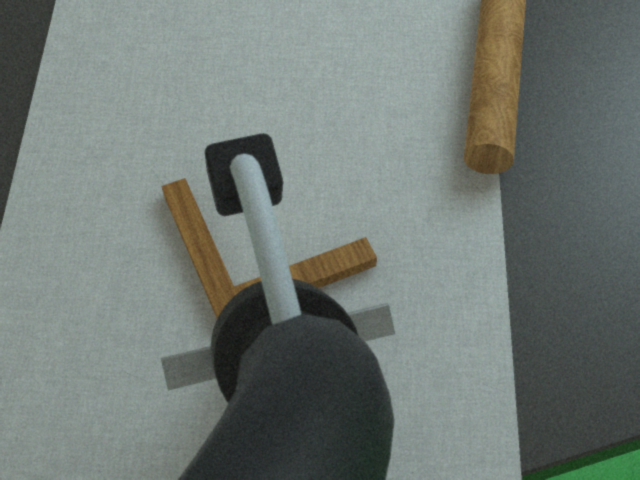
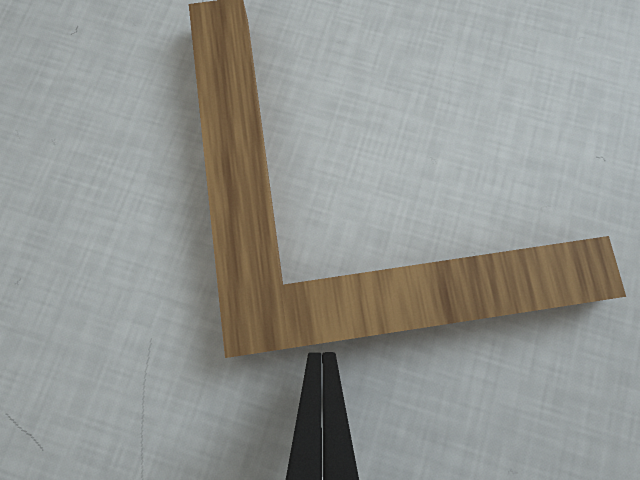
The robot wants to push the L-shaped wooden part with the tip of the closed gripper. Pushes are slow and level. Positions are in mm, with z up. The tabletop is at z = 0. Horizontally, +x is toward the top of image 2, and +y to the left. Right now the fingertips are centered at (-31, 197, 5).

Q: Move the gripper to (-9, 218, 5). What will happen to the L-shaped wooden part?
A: It slides, and turns clockwise by about 15° (seen from above).

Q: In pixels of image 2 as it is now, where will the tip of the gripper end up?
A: (246, 295)
